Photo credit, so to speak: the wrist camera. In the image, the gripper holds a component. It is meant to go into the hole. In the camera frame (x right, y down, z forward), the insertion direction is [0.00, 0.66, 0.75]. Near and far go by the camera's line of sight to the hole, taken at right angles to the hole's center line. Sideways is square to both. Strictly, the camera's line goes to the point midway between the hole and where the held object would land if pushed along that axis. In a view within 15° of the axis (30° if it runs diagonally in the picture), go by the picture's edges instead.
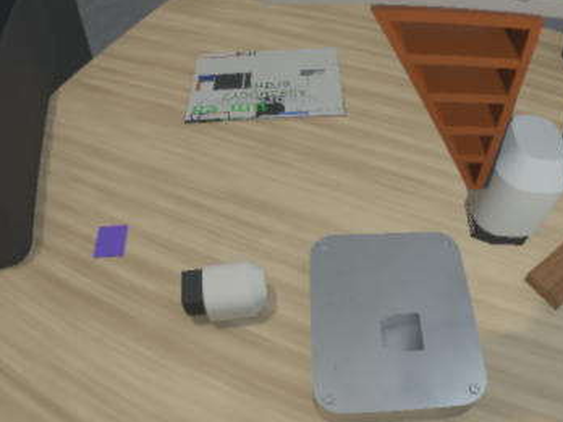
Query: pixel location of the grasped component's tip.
(492, 221)
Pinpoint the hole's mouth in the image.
(401, 332)
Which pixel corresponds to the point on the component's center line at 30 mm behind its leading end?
(534, 146)
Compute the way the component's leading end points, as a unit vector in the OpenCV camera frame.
[-0.06, 0.59, 0.80]
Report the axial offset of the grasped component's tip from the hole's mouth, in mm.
67.7 mm
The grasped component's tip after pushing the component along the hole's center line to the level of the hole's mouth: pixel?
(444, 334)
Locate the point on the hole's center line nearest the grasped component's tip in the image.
(433, 216)
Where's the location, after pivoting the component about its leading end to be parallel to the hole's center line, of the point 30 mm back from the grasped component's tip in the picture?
(523, 137)
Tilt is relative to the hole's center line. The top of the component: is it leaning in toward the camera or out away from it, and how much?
In toward the camera, 3 degrees
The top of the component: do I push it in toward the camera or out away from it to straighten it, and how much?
Out away from the camera, 3 degrees
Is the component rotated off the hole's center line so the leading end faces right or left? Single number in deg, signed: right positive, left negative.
-5
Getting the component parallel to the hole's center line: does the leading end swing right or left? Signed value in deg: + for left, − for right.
-5
